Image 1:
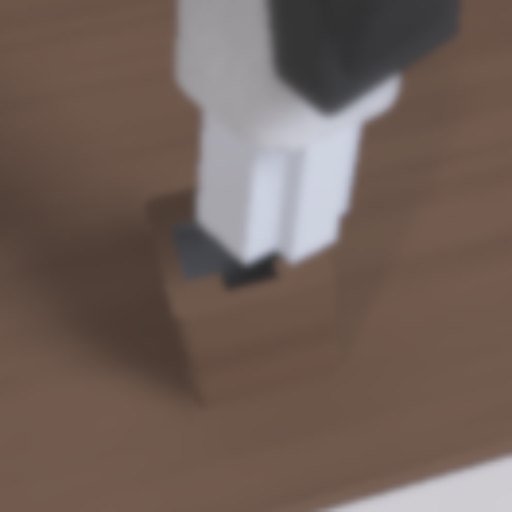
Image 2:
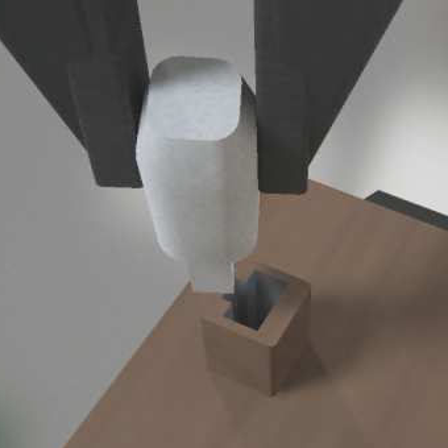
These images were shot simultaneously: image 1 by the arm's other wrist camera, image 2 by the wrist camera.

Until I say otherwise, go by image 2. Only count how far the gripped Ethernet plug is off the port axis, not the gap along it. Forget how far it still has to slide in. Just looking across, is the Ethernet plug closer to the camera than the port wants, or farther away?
farther away
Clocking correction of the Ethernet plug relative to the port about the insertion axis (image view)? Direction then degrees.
CW 26 deg
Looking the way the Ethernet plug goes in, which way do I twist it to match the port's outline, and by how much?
Clockwise, 26°
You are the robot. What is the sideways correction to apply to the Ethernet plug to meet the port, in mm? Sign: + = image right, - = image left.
+6.4 mm
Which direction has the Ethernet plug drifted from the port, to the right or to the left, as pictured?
It has drifted to the left.
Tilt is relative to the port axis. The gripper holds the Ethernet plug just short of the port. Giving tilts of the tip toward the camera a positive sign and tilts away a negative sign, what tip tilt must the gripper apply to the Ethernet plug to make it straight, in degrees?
+13°
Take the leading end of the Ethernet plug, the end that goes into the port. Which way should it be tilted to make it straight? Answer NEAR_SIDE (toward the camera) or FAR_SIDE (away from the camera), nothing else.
NEAR_SIDE
